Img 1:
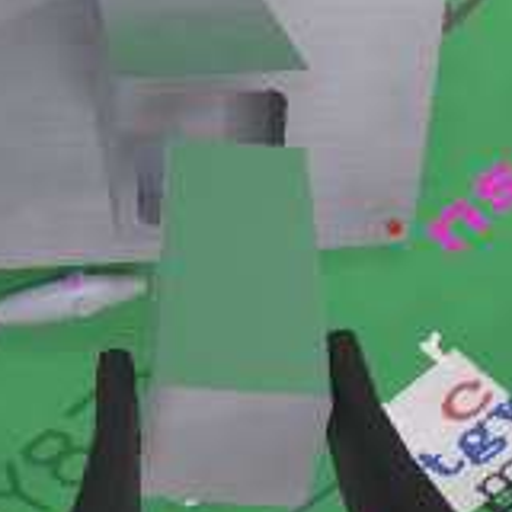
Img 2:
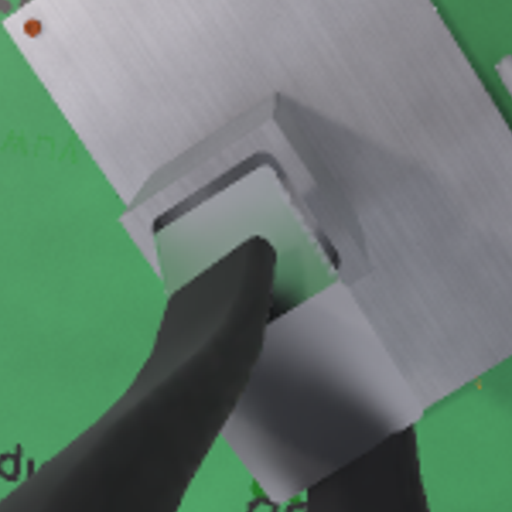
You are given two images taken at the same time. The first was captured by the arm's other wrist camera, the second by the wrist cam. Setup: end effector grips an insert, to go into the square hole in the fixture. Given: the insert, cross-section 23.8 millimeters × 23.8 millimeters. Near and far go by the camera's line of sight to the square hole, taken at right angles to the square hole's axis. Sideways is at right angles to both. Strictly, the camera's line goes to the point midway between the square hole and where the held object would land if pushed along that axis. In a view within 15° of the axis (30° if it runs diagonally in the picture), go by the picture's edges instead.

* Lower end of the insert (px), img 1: (231,199)
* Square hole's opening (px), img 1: (211,159)
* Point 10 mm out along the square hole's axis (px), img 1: (221,187)
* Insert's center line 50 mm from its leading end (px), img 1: (230,418)
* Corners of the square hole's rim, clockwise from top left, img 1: (138,96), (288,89), (277,217), (137,225)
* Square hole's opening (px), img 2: (246,245)
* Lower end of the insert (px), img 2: (244,253)
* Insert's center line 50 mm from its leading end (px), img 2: (299,379)
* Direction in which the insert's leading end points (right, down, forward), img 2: [-0.21, -0.32, 0.92]
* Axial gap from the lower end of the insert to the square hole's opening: 12.5 mm
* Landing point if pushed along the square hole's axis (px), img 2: (247,236)
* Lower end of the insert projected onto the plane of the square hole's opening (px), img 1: (217,164)
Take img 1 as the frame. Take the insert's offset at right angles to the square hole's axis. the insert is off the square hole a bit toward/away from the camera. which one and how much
away, 1.4 mm
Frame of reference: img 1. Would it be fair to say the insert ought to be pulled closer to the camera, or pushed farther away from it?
pulled
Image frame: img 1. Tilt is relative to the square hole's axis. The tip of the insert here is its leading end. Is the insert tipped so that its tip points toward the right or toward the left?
Its tip points toward the right.
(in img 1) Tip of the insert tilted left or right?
Right
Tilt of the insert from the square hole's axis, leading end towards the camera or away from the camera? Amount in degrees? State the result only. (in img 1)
Towards, 2°
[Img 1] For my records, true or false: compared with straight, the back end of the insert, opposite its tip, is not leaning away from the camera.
False
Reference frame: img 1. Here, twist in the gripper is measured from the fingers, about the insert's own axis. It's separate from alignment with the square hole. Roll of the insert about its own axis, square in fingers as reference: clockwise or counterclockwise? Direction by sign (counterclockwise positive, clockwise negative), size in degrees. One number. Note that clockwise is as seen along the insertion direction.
-7
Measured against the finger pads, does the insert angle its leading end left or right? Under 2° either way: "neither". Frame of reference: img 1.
Right
